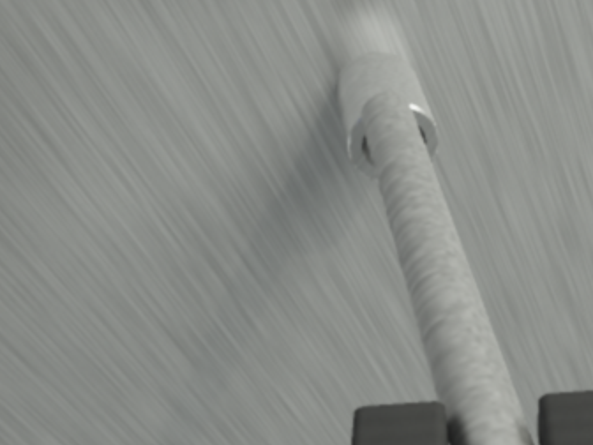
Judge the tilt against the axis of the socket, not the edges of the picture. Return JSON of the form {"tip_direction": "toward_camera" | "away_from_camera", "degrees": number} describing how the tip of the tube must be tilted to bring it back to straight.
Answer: {"tip_direction": "away_from_camera", "degrees": 2.8}

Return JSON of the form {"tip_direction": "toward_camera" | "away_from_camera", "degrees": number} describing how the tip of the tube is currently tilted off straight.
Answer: {"tip_direction": "toward_camera", "degrees": 2.8}

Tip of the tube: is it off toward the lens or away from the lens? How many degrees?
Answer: Toward the lens, 2.8°

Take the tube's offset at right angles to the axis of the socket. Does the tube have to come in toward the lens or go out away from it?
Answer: out

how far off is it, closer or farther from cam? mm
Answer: closer, 9.0 mm
